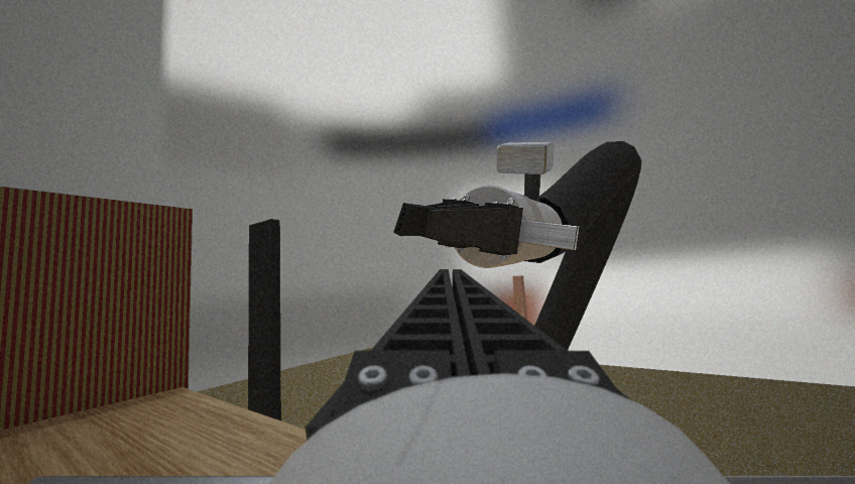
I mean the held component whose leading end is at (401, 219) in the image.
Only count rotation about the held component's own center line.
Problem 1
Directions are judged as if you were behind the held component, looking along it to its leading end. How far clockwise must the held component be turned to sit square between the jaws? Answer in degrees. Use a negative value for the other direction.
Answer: 15
